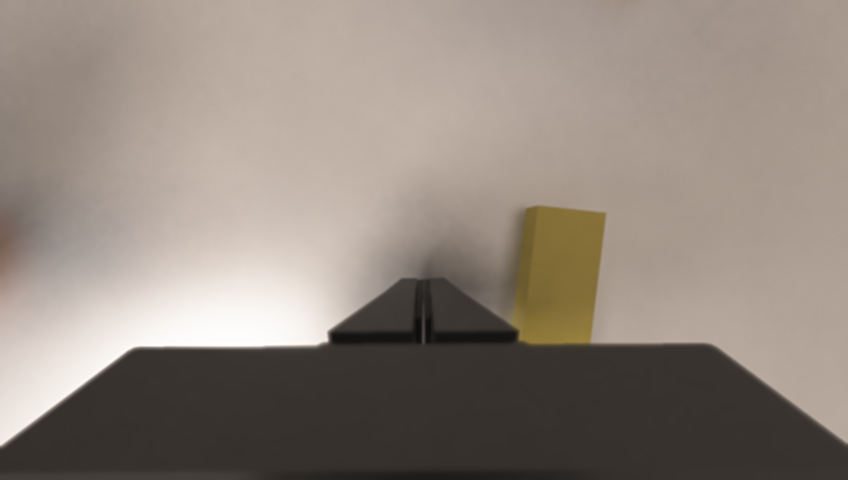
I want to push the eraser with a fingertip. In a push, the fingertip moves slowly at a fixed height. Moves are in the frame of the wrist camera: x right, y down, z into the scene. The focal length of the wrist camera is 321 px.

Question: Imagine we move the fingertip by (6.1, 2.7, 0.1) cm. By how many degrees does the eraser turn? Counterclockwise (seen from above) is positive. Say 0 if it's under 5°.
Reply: 49
